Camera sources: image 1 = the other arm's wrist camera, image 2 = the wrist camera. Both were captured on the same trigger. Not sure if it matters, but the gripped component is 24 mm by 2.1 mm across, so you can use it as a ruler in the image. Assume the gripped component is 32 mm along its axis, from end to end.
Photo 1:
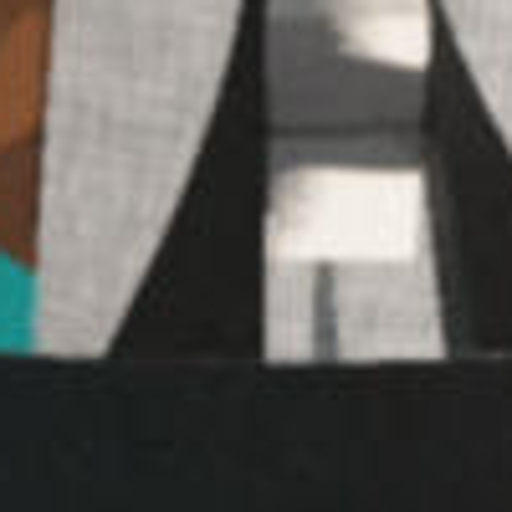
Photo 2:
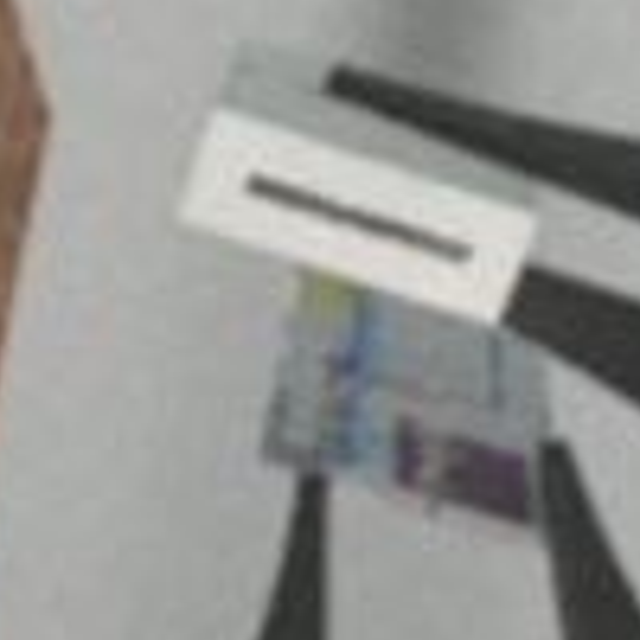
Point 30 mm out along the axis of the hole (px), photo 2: (340, 356)
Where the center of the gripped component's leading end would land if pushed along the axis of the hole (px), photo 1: (333, 189)
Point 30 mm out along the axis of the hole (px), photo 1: (329, 358)
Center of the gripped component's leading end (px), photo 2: (418, 313)
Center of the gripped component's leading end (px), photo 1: (329, 321)

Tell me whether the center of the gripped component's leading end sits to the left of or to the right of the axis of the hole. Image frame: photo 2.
Right

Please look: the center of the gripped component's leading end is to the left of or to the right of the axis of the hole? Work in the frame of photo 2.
Right

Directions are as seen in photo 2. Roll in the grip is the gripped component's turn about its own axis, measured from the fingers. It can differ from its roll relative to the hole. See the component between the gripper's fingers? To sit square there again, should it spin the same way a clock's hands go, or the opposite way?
It should spin the opposite way to a clock's hands, by 21.5°.

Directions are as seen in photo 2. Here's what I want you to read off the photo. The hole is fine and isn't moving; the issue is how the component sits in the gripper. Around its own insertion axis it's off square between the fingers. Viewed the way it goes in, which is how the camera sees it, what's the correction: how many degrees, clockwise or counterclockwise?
21.5 degrees counterclockwise
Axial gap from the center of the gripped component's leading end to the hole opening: 17.8 mm
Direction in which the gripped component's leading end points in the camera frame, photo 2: [0.07, -0.24, 0.97]
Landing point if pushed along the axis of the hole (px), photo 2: (421, 236)
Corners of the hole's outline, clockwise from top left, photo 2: (248, 170), (474, 245), (465, 265), (241, 191)

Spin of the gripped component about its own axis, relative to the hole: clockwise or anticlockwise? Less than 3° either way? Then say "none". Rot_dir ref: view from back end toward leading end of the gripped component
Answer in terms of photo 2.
none

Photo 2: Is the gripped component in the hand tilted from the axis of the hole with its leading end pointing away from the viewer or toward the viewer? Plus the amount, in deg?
0.0°
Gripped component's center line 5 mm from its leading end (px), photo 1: (328, 355)

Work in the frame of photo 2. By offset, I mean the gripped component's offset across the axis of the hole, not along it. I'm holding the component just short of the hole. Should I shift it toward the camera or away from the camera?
I should shift it toward the camera.

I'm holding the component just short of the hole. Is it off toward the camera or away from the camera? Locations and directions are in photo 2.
It's off away from the camera.
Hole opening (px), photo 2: (358, 218)
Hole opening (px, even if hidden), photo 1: (335, 149)
